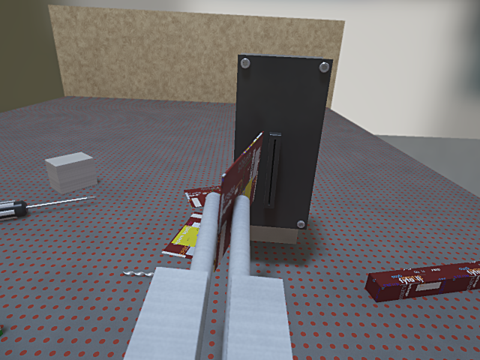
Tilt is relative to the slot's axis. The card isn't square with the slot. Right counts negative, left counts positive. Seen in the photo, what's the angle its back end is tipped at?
12°

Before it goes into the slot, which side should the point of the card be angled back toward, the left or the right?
It should be angled back toward the left.

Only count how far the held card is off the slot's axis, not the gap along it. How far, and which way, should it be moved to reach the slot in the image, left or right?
10.4 mm right

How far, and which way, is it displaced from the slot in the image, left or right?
10.4 mm left

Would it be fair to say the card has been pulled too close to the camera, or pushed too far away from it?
pulled

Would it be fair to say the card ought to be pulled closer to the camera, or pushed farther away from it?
pushed

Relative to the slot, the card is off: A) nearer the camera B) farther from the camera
A

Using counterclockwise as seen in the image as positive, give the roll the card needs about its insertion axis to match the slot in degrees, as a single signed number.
4

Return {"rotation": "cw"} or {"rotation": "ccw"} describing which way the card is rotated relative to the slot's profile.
{"rotation": "cw"}
